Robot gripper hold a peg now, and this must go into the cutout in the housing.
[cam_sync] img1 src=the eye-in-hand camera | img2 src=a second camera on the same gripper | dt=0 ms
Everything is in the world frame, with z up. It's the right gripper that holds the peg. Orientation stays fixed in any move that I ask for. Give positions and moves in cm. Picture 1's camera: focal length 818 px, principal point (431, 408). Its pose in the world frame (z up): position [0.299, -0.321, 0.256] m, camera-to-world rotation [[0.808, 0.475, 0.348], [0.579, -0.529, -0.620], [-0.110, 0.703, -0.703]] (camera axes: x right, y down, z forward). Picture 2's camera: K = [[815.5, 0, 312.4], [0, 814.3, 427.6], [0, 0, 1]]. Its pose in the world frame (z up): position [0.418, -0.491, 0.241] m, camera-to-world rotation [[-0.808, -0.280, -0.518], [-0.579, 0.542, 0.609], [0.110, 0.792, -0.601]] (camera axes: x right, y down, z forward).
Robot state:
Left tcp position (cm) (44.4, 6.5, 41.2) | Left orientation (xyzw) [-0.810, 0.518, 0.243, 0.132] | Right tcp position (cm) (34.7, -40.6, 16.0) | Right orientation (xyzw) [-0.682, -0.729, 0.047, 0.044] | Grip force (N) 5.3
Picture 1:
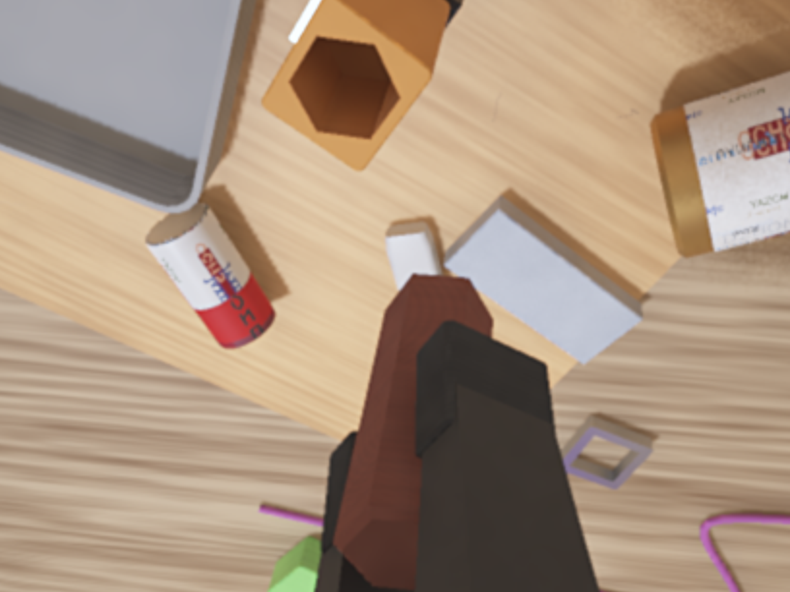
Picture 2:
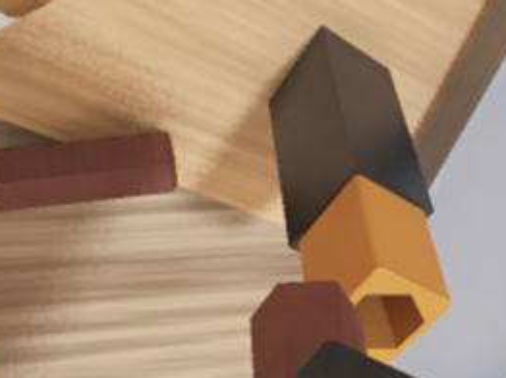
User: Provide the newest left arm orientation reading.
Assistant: [-0.810, 0.518, 0.243, 0.132]

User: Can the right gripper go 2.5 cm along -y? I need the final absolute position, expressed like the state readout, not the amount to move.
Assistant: (34.7, -43.1, 16.0)

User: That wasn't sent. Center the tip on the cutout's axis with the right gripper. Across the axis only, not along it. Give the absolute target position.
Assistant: (31.2, -39.3, 16.0)
